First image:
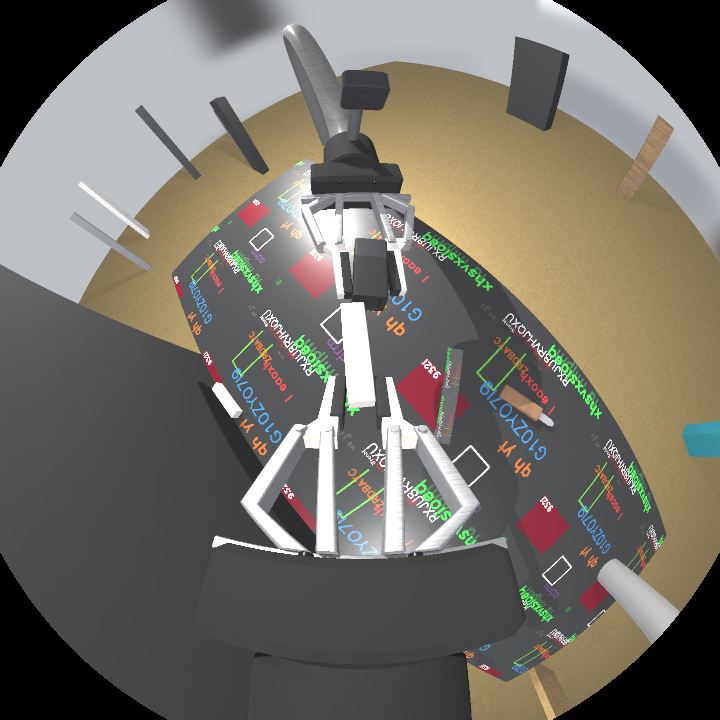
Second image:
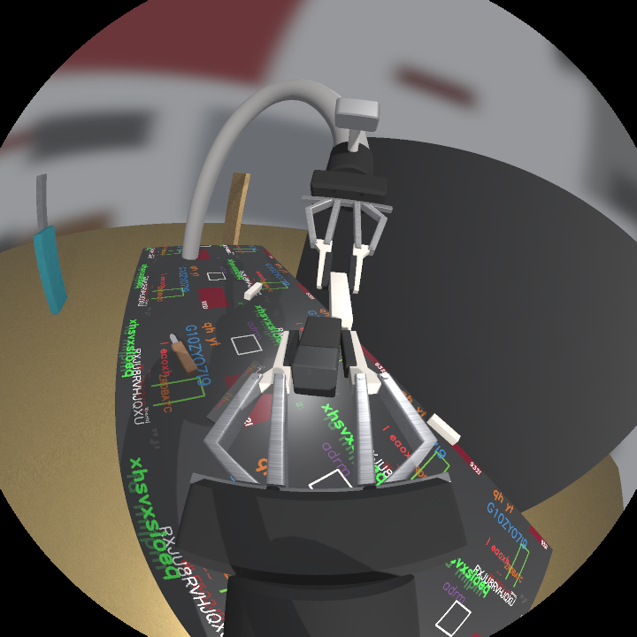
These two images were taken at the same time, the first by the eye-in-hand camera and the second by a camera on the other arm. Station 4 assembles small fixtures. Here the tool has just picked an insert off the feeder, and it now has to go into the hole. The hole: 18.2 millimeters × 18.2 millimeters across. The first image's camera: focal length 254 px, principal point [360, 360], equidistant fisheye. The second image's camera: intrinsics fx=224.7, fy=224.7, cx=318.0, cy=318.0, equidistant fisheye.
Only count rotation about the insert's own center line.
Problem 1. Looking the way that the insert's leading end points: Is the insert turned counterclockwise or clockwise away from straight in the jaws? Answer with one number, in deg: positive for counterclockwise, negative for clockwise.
0.5
